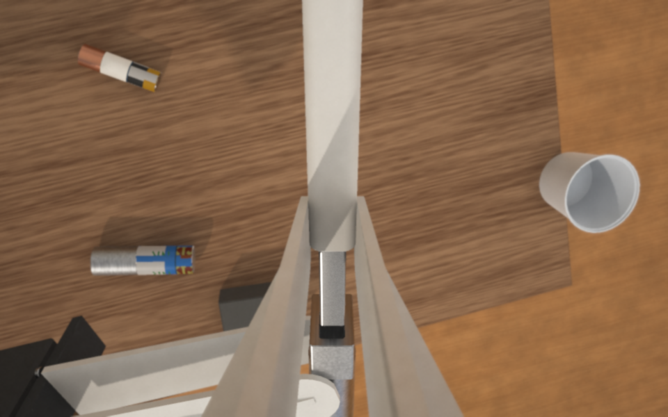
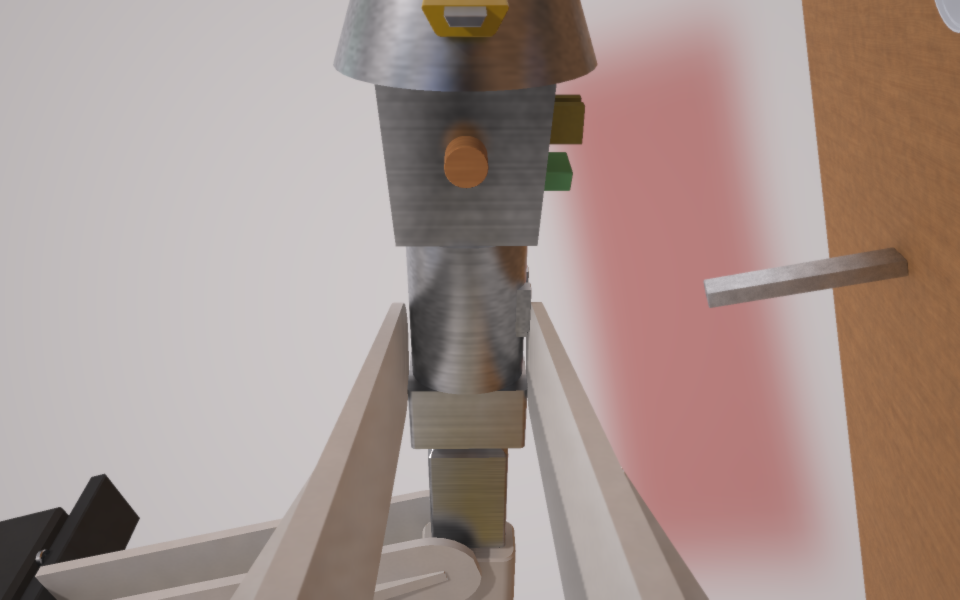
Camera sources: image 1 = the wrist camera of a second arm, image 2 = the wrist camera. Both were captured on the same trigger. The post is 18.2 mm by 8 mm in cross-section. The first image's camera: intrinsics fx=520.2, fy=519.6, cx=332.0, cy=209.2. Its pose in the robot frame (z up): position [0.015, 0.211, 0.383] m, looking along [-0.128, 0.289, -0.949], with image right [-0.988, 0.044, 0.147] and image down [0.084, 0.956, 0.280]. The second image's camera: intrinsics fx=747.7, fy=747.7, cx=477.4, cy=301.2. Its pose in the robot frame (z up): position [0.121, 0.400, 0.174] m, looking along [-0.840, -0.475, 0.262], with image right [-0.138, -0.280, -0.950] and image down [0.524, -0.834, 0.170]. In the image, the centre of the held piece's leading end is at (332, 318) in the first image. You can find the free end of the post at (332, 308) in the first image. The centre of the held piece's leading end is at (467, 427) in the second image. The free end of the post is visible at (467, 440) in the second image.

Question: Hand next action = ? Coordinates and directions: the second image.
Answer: It's lined up and straight, so guide it straight on.
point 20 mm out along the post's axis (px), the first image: (332, 349)
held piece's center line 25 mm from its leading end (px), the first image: (332, 367)
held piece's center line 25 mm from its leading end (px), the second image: (467, 335)
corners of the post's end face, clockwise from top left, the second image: (433, 432), (502, 431), (503, 449), (432, 449)
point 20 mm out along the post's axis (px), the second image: (467, 370)
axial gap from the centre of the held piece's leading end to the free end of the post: 4.2 mm
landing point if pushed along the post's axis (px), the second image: (467, 441)
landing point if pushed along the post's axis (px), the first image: (332, 308)
